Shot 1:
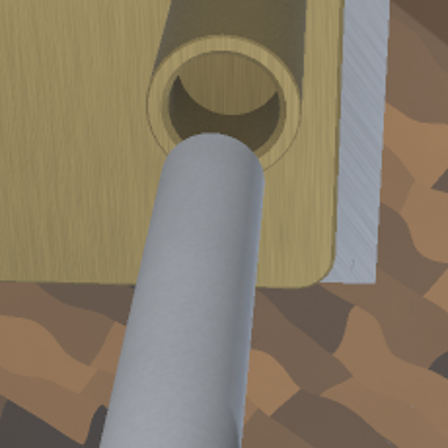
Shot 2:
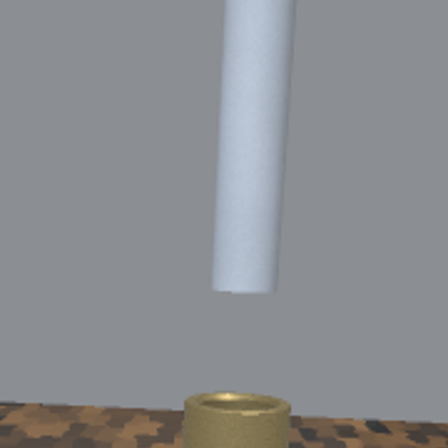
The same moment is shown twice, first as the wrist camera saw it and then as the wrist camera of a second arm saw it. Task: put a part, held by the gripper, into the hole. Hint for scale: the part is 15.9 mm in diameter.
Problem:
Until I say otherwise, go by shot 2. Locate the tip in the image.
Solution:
(244, 290)

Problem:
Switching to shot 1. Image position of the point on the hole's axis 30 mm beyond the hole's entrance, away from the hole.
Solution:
(211, 190)

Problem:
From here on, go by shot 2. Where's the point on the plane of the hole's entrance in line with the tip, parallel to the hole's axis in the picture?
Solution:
(237, 401)

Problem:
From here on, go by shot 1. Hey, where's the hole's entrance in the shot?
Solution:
(223, 110)

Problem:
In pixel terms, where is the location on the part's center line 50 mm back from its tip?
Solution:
(185, 357)

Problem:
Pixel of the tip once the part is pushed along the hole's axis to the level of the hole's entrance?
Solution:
(223, 110)

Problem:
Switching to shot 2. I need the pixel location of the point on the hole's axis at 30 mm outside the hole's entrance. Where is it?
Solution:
(244, 277)

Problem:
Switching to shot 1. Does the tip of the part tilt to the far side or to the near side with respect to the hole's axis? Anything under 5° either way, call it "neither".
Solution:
neither

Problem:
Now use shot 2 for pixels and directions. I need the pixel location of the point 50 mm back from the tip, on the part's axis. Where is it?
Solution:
(257, 60)

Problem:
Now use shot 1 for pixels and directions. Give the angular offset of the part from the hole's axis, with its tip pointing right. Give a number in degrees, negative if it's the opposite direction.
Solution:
0.1

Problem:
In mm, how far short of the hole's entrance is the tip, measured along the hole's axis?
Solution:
27.0 mm

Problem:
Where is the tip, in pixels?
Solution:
(212, 181)

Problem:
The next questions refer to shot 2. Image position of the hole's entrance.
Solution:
(237, 401)
